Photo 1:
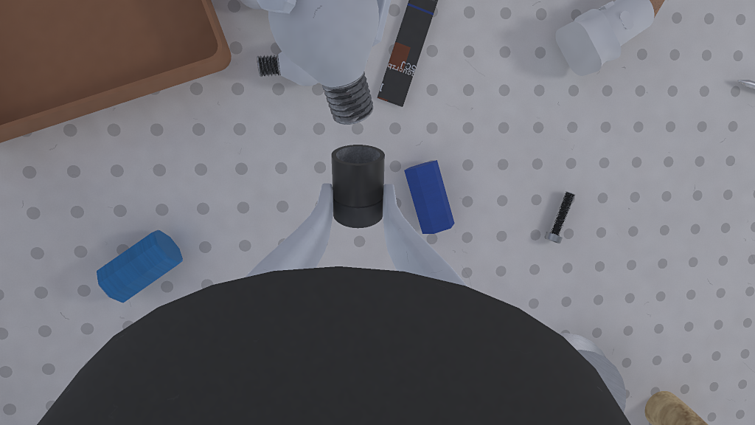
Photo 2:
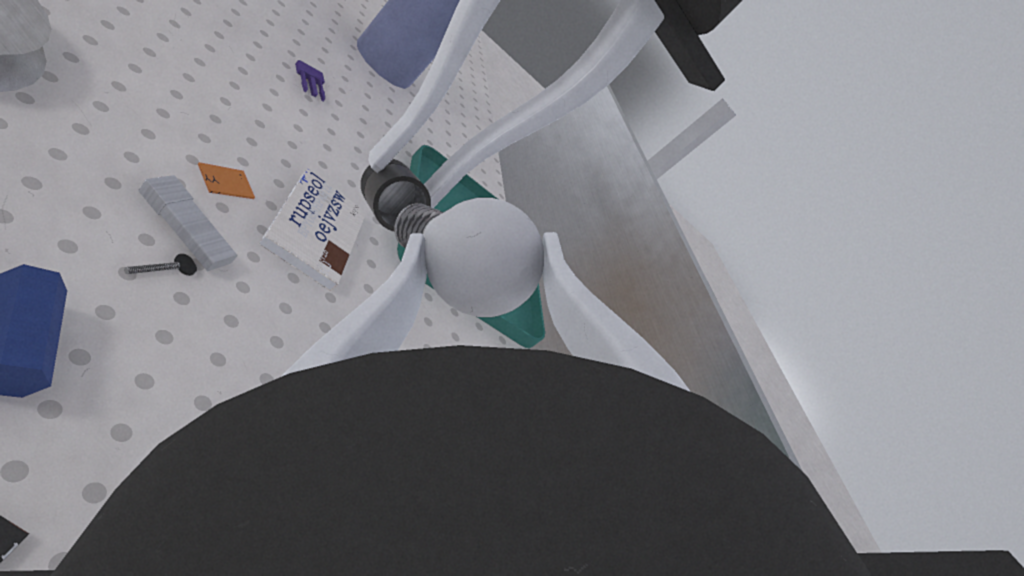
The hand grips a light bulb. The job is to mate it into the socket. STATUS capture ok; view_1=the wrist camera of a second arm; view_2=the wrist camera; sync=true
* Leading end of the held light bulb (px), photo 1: (353, 112)
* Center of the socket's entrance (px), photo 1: (358, 154)
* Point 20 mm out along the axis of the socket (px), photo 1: (357, 95)
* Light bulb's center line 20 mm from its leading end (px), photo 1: (336, 55)
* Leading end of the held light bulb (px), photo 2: (413, 226)
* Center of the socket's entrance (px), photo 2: (402, 204)
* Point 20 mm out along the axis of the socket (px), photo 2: (418, 226)
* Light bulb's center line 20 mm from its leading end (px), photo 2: (456, 245)
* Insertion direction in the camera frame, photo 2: [-0.37, -0.40, 0.84]
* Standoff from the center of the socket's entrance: 1.39 cm
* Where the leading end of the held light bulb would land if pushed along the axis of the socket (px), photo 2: (402, 211)
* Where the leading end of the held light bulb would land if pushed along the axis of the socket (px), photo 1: (353, 152)

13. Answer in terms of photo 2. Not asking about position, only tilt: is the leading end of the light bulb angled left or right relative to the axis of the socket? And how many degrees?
Left, 21 degrees

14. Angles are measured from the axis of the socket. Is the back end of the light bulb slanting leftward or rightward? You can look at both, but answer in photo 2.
It slants rightward.

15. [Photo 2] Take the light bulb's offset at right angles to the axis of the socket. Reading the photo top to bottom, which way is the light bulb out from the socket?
Toward the bottom

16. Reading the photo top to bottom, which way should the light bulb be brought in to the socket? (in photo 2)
Toward the top

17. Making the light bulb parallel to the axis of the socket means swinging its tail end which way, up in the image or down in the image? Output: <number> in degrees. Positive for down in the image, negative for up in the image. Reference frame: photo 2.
0

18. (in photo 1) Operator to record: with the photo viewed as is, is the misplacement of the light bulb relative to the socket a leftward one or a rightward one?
Leftward

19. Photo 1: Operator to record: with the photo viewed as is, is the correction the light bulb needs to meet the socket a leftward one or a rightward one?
Rightward
